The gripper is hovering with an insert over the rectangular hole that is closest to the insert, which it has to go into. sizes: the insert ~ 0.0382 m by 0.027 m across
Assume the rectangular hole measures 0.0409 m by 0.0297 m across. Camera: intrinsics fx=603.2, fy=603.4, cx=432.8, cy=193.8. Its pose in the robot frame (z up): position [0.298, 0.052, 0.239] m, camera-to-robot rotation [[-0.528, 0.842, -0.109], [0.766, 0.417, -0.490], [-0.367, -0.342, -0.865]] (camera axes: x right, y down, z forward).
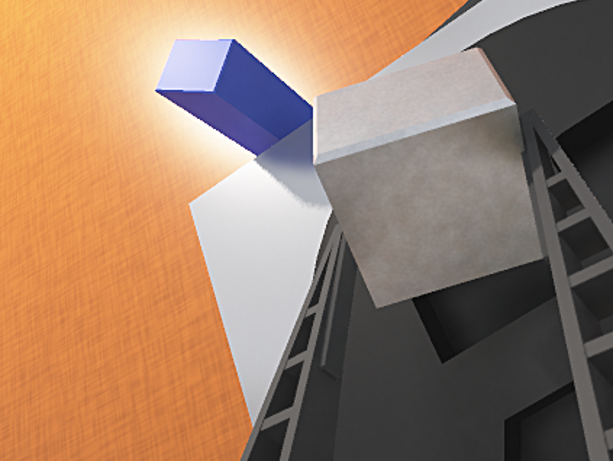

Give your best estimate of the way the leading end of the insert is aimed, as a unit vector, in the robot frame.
[0.46, 0.22, -0.86]
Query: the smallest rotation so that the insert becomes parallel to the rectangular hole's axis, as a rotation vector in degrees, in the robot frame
[-13, 28, 0]
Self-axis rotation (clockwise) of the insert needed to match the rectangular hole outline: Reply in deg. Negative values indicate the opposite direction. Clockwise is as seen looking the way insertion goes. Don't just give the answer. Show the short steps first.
Across its leading end, its midline runs from (377, 269) to (522, 226)
Matched to the rectangular hole, that would run from (379, 275) to (518, 220)
So it's rolled about 7° clockwise
Answer: -7
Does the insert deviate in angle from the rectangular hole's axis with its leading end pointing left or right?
Left
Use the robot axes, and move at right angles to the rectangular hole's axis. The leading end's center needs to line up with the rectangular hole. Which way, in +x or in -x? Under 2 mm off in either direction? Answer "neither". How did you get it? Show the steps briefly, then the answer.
Move right ≈ 0.9 mm, along [-0.57, 0.82, 0.00]
Move down in the image ≈ 1.7 mm, along [0.82, 0.57, 0.00]
x: 0.9 × -0.57 + 1.7 × 0.82 = 0.9 mm
Answer: neither
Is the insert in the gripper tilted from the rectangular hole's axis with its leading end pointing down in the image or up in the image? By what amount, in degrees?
30° down
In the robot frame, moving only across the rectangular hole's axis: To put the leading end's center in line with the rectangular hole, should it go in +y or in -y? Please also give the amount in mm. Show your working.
Move right ≈ 0.9 mm, along [-0.57, 0.82, 0.00]
Move down in the image ≈ 1.7 mm, along [0.82, 0.57, 0.00]
y: 0.9 × 0.82 + 1.7 × 0.57 = 1.7 mm
Answer: 1.7 mm +y
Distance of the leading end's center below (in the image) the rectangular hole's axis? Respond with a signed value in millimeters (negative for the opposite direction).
-1.7
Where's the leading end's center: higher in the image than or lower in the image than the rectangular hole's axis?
Higher
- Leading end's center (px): (449, 247)
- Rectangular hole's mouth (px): (481, 275)
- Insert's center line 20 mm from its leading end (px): (429, 181)
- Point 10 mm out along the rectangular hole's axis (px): (470, 267)
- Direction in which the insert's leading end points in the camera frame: [0.24, 0.77, 0.59]
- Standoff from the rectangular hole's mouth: 22.5 mm
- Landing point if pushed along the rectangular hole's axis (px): (478, 270)
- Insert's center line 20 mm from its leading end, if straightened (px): (416, 222)
